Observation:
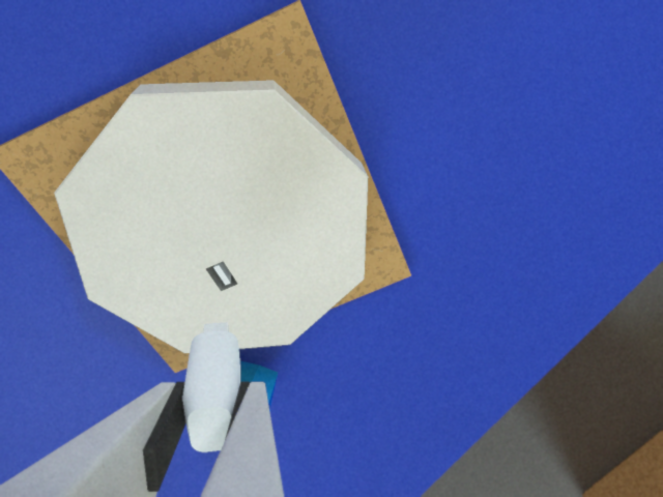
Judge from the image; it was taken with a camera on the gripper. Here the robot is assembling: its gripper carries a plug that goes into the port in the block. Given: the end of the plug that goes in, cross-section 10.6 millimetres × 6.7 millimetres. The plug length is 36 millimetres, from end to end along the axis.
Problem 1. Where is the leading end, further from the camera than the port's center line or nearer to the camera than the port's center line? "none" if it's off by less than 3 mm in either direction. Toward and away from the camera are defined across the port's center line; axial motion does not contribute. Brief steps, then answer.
Leading end at (217, 337), port at (222, 276)
Gap along the axis ≈ 33.2 mm
Pushed straight in, it lands at (224, 275)
Its miss has a component of 1.7 px nearer to the camera
Scale that way ≈ 2.36 px/mm
Offset = 1.7 / 2.36 = 0.7 mm
=> none

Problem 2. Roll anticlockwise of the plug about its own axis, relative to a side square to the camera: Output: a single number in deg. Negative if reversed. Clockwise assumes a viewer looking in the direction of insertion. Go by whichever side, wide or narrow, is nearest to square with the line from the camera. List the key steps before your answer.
Across its leading end, its midline runs from (205, 338) to (229, 336)
Square to the camera, that would run from (205, 337) to (229, 338)
So it's rolled about 8° anticlockwise
=> 8

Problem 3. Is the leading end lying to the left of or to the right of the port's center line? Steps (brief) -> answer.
Leading end at (217, 337), port at (222, 276)
Gap along the axis ≈ 33.2 mm
Pushed straight in, it lands at (224, 275)
Its miss has a component of 2.7 px to the right
Scale that way ≈ 2.9 px/mm
Offset = 2.7 / 2.9 = 0.9 mm
=> right

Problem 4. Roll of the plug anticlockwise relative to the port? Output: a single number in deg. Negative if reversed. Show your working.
Across its leading end, its midline runs from (205, 338) to (229, 336)
Matched to the port, that would run from (207, 342) to (227, 332)
So it's rolled about 25° clockwise
=> -25

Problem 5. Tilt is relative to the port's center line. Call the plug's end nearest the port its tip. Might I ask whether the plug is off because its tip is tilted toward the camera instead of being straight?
No

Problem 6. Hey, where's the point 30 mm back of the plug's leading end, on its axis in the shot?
(212, 411)

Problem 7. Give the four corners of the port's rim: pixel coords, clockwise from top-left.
(205, 268), (223, 261), (238, 284), (220, 291)

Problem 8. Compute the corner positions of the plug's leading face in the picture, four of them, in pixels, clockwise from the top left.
(204, 323), (227, 321), (230, 351), (207, 353)

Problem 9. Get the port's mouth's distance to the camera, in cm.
17.5 cm

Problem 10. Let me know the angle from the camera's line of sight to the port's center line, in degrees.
34°

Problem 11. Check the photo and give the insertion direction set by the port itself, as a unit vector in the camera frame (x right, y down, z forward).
[-0.12, -0.50, 0.86]

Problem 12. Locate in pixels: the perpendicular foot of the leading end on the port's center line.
(214, 339)

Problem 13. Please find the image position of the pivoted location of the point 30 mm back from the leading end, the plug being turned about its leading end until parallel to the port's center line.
(207, 420)
